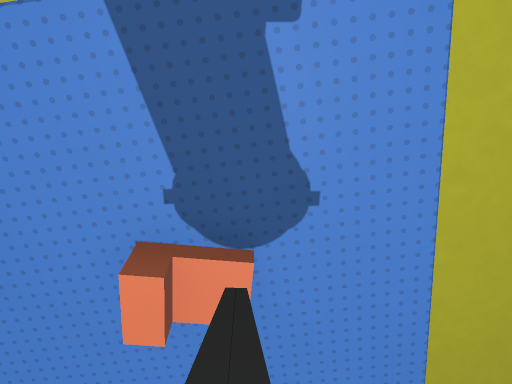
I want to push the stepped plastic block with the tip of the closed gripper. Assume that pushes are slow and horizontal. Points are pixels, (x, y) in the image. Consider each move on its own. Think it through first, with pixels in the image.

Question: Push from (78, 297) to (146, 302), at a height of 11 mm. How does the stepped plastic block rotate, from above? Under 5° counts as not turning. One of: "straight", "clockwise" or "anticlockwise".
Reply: Center of mass: (179, 289)
Looking along the push, its line passes 15 mm right of the center of mass.
Pushing on the right turns it counterclockwise.
Answer: anticlockwise

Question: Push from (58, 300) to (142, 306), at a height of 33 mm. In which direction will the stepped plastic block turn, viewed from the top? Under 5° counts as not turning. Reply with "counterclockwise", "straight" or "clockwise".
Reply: Center of mass: (179, 289)
The line of the push goes through the center of mass.
That leaves almost no lever to turn it.
Answer: straight

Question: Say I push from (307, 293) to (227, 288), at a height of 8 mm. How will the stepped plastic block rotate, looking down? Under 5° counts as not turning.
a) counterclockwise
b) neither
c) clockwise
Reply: Center of mass: (179, 289)
The line of the push goes through the center of mass.
That leaves almost no lever to turn it.
Answer: b

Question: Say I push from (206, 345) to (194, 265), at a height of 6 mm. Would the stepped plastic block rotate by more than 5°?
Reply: Center of mass: (179, 289)
Looking along the push, its line passes 11 mm right of the center of mass.
Pushing on the right turns it counterclockwise.
Answer: Yes.

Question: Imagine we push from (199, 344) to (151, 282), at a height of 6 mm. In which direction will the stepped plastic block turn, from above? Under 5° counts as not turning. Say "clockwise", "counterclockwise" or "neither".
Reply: Center of mass: (179, 289)
Looking along the push, its line passes 19 mm left of the center of mass.
Pushing on the left turns it clockwise.
Answer: clockwise

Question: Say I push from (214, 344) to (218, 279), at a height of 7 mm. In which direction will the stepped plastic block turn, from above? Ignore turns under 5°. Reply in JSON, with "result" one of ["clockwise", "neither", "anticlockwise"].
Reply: Center of mass: (179, 289)
Looking along the push, its line passes 26 mm right of the center of mass.
Pushing on the right turns it counterclockwise.
Answer: {"result": "anticlockwise"}
